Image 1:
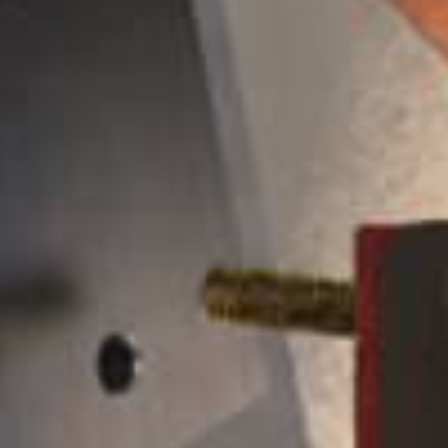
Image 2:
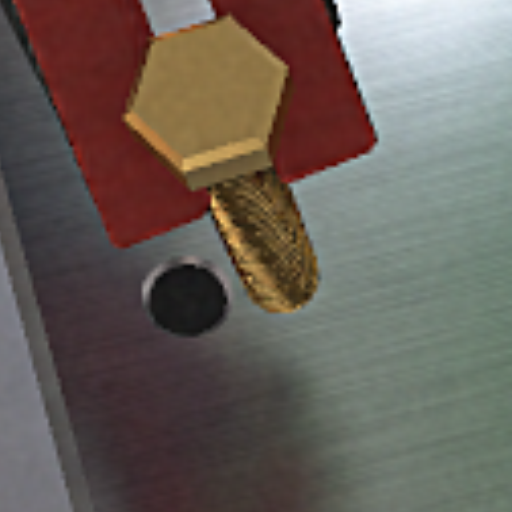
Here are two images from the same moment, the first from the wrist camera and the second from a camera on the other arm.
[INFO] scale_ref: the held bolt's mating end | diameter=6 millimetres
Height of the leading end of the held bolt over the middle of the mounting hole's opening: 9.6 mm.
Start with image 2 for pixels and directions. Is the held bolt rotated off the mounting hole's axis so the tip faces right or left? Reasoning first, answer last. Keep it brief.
Tip at (282,278)
30 mm back along its center line: (224,138)
If it were straight, that would be at (293,72)
The difference has a component of 68.4 px left
At about 15.23 px/mm, that's 68.4 / 15.23 = 4.5 mm
Its back end leans asin(4.5 / 30) = 9° that way, so its tip points right
Final answer: right
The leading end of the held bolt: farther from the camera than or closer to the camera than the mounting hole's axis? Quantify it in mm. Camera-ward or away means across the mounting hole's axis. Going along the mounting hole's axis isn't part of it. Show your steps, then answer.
Image 2: tip at (282,278), mounting hole at (187,296)
Image 1: tip at (210,290), mounting hole at (119,364)
Let g be the gap along the axis, d the offset away from image 2's camera, and s the offset to the right in image 2
s ≈ 7.4 mm
In image 2 it looks 1.3 mm out along the axis: 0.45 g + 0.89 d - 0.03 s = 1.3
In image 1 it looks 9.1 mm out along the axis: 0.77 g - 0.63 d - 0.03 s = 9.1
Solving: g = 9.6 mm, d = -3.1 mm
Final answer: closer, 3.1 mm
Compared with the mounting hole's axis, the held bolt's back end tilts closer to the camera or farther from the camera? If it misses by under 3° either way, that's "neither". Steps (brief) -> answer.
If it were straight, the held bolt would be seen about 27° from end-on
It's seen about 19° from end-on
Its back end leans 27 - 19 = 8° closer to the camera, so its tip points farther from the camera
Final answer: closer
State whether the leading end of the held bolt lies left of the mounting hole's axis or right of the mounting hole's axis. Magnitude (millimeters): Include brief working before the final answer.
Tip at (282,278), mounting hole at (187,296)
Gap along the axis ≈ 9.6 mm
Pushed straight in, it lands at (279,333)
Its miss has a component of 92.6 px right
Scale that way ≈ 12.56 px/mm
Offset = 92.6 / 12.56 = 7.4 mm
Final answer: right, 7.4 mm
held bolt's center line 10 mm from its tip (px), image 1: (301,302)
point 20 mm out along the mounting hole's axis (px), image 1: (281,365)
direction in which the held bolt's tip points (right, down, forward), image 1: [-0.86, -0.13, 0.50]
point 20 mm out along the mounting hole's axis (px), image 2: (185,174)
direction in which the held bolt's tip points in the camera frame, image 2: [0.16, 0.27, 0.95]
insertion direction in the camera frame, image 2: [0.01, 0.42, 0.91]
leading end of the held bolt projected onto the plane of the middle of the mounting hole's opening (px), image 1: (136,292)
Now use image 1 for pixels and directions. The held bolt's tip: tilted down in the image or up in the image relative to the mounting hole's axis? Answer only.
up
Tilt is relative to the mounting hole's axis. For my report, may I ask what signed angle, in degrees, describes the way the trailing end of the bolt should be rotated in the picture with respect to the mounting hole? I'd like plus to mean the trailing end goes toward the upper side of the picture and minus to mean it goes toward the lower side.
+8°
